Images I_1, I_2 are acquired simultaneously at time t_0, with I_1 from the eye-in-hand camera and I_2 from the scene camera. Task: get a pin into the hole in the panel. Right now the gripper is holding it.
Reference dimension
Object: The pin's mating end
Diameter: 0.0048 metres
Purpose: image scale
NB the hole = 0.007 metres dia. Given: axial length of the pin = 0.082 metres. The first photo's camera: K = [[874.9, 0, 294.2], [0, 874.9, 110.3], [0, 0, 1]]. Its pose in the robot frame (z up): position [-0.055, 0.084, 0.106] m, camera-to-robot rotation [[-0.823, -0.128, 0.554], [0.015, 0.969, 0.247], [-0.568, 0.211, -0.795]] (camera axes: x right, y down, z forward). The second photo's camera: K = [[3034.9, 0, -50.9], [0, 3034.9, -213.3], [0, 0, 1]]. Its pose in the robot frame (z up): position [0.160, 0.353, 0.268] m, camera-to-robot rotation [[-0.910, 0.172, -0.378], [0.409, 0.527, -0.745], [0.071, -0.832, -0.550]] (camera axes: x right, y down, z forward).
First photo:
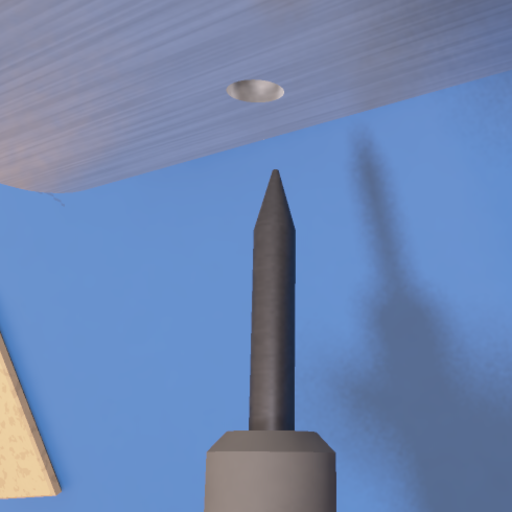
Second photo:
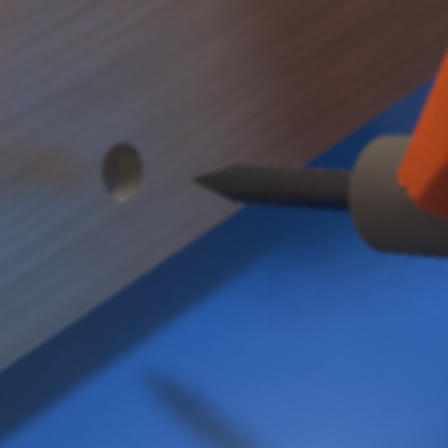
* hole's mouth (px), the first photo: [255, 91]
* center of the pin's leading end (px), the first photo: [275, 170]
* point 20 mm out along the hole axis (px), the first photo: [248, 254]
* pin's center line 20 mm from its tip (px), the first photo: [272, 346]
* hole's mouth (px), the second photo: [122, 171]
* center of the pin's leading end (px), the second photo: [195, 180]
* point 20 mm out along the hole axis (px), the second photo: [239, 179]
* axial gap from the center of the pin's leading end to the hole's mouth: 10 mm
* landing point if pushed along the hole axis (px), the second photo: [137, 176]
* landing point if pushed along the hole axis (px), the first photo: [277, 91]

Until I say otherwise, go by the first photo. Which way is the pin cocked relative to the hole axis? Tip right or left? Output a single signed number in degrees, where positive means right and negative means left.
-1

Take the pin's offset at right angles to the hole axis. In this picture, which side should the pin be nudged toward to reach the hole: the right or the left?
It should be nudged toward the left.

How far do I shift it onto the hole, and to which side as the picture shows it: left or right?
3 mm to the left

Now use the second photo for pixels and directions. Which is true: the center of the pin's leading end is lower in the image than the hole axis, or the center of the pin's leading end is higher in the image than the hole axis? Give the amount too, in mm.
0 mm
